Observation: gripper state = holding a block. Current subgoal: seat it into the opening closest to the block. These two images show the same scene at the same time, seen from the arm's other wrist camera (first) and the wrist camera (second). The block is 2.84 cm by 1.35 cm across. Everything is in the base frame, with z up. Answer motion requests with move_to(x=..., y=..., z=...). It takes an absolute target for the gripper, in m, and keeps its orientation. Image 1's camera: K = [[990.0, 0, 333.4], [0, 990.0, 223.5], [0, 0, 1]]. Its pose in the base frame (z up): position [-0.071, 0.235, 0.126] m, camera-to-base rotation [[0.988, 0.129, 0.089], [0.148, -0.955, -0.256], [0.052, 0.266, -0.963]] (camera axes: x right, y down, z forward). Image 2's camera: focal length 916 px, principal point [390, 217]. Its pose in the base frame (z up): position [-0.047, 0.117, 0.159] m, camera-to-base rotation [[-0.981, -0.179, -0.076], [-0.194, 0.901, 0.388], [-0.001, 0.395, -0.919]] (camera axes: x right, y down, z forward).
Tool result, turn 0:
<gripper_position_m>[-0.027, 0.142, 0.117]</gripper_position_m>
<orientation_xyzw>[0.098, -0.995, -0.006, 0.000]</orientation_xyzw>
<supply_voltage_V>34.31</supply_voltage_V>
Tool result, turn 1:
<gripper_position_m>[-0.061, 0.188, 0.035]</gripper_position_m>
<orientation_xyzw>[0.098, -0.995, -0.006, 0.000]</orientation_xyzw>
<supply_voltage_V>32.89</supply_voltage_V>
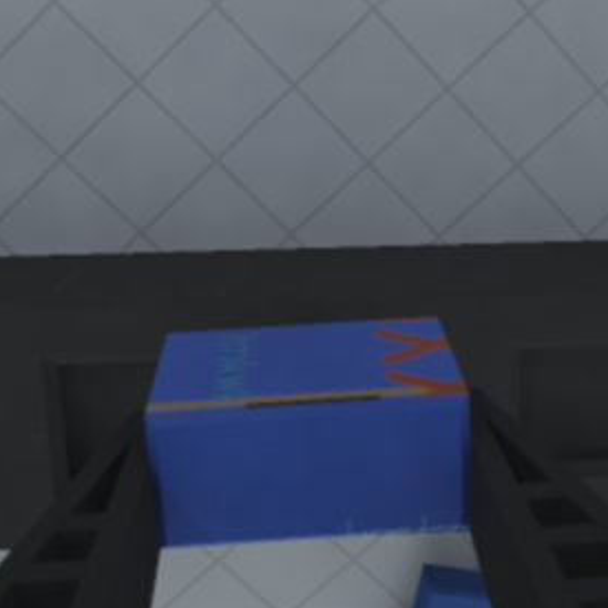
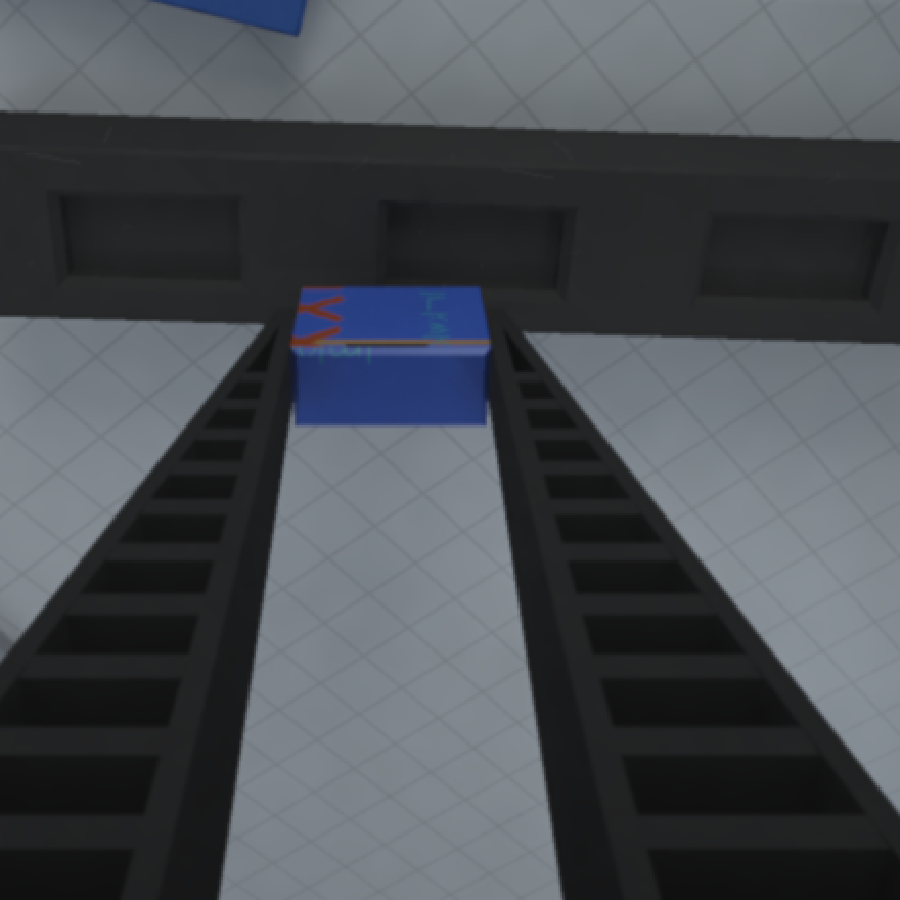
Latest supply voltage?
32.89 V
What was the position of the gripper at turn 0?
[-0.027, 0.142, 0.117]
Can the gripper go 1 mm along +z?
move_to(x=-0.061, y=0.188, z=0.036)
